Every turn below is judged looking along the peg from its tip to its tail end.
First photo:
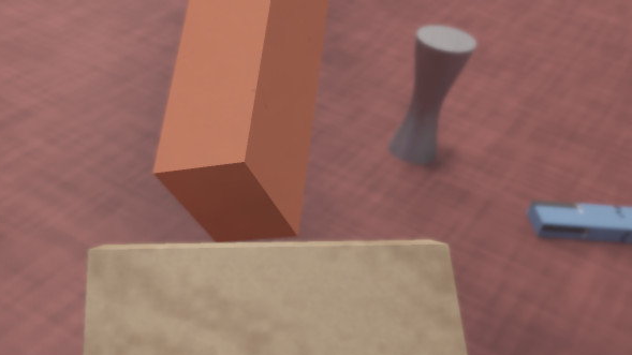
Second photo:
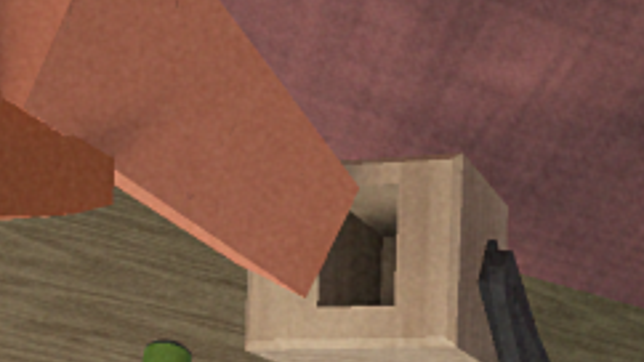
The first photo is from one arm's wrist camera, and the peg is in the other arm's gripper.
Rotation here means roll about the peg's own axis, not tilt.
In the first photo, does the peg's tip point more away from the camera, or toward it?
Toward
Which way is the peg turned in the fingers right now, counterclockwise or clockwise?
Counterclockwise
